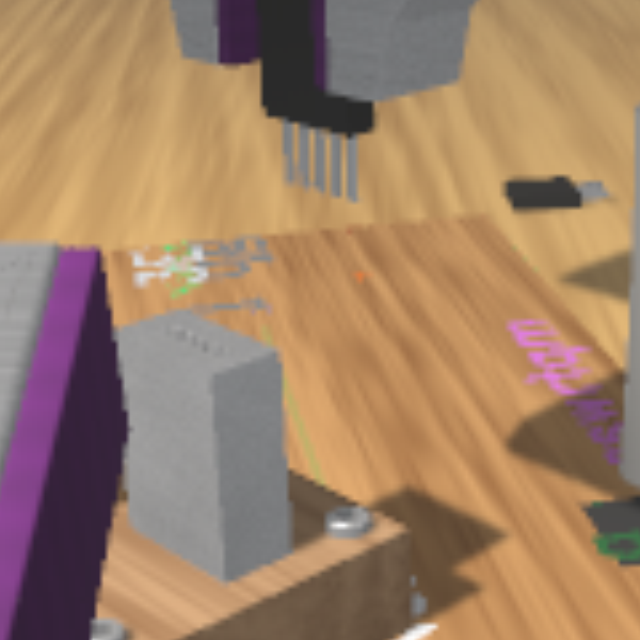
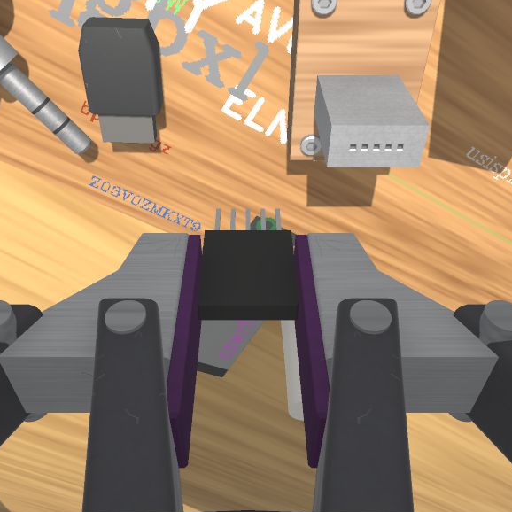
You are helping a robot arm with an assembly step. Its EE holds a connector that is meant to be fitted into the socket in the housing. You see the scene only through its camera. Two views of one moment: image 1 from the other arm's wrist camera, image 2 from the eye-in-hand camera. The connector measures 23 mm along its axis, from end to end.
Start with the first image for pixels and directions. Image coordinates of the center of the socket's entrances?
[194, 340]
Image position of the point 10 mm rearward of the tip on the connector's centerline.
[316, 98]
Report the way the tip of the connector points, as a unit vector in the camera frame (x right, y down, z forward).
[0.03, 0.95, 0.31]
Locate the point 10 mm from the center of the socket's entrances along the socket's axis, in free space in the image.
[188, 262]
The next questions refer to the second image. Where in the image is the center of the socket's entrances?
[376, 147]
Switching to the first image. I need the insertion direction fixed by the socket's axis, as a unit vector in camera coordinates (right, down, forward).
[0.03, 0.95, 0.31]
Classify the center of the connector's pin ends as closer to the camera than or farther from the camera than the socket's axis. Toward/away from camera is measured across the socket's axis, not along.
closer
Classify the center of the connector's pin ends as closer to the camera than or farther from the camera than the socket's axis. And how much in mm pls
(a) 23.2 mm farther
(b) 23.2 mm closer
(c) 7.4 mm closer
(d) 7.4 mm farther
b
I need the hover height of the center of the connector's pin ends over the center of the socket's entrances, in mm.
24.9
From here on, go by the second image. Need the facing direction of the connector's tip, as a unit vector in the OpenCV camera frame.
[0.00, -0.63, 0.78]
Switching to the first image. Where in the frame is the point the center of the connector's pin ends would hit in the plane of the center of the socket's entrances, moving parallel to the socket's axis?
[331, 410]
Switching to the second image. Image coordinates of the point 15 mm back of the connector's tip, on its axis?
[248, 270]
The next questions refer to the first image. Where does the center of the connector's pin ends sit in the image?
[321, 192]
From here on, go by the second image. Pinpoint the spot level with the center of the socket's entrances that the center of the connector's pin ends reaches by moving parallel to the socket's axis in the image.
[248, 140]
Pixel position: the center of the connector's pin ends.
[248, 210]
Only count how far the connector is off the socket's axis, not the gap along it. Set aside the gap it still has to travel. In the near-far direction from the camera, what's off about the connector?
It's too near the camera.
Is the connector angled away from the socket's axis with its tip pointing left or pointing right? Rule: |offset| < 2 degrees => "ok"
ok
